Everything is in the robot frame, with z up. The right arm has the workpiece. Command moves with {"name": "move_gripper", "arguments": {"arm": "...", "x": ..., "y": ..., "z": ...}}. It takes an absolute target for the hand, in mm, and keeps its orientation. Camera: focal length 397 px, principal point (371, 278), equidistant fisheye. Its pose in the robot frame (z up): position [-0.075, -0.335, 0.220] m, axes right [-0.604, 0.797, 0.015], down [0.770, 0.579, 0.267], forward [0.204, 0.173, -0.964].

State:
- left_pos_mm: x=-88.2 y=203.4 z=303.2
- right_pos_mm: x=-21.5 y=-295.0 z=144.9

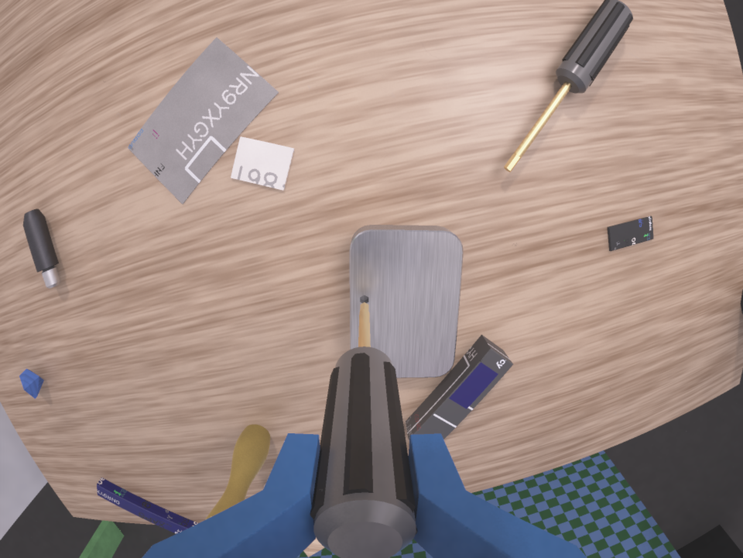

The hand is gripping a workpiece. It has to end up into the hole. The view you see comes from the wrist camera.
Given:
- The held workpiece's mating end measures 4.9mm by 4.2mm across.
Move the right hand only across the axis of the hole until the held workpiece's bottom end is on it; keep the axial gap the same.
{"name": "move_gripper", "arguments": {"arm": "right", "x": -21.3, "y": -294.9, "z": 144.9}}

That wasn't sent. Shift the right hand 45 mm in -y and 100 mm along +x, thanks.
{"name": "move_gripper", "arguments": {"arm": "right", "x": 78.5, "y": -340.0, "z": 144.9}}
